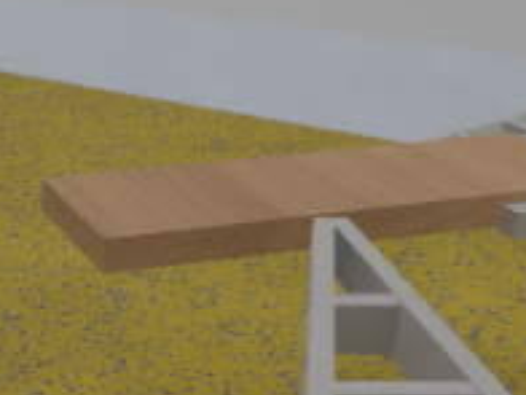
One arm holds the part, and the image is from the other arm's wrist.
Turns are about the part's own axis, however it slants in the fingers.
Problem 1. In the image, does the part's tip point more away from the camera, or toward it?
toward
